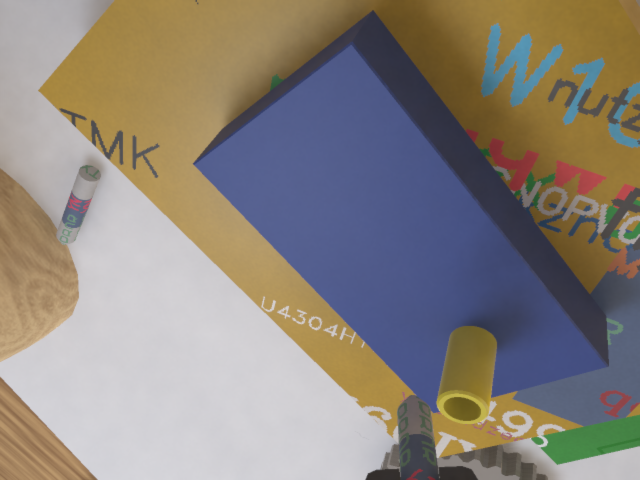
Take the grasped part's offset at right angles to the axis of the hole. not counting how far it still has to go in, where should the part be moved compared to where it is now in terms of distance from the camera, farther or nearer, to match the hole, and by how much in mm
farther, 2.6 mm
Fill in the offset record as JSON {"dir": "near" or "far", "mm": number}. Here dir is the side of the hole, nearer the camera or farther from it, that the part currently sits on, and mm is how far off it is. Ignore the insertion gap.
{"dir": "near", "mm": 2.6}
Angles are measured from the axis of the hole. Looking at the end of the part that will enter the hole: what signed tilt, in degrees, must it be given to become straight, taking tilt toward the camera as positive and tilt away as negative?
13°
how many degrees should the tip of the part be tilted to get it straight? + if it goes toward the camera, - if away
+13°
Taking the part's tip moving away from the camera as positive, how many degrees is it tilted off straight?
13°
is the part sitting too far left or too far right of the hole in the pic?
too far left
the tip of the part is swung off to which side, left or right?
left
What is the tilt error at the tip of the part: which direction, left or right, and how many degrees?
Left, 13°
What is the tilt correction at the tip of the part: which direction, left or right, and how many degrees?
Right, 13°
